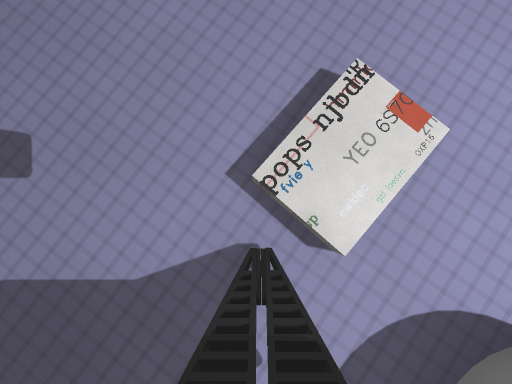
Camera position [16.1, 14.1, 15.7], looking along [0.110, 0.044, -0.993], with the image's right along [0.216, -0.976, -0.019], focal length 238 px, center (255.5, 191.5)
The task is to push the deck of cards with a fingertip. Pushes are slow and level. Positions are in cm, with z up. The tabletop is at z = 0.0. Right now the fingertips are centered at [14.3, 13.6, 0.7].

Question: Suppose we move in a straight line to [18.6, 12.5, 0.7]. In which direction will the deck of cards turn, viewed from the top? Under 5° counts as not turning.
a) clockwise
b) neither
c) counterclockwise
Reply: a

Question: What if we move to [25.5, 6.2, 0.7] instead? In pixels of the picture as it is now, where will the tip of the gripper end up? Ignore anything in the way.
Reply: [408, 105]
